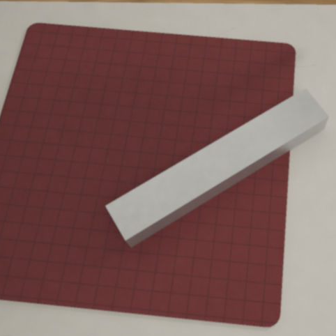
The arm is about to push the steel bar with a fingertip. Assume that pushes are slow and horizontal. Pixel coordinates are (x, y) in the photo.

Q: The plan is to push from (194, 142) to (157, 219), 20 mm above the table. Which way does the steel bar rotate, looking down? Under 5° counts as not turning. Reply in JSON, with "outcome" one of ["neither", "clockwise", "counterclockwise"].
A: {"outcome": "counterclockwise"}
